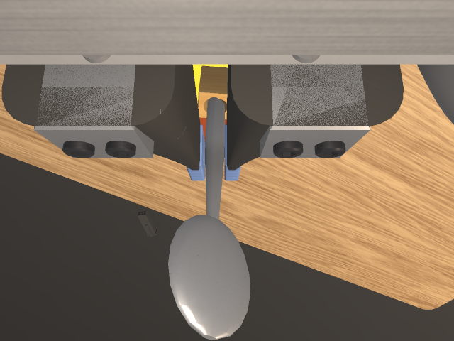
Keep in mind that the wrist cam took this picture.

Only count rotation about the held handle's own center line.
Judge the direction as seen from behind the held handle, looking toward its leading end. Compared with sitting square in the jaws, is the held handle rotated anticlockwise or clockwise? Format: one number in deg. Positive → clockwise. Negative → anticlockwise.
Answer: 31
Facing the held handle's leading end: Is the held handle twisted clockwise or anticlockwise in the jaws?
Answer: Anticlockwise
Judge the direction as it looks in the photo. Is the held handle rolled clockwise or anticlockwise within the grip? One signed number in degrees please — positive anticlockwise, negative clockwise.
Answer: -31
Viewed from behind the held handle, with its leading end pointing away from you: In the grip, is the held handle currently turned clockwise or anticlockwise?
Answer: Clockwise
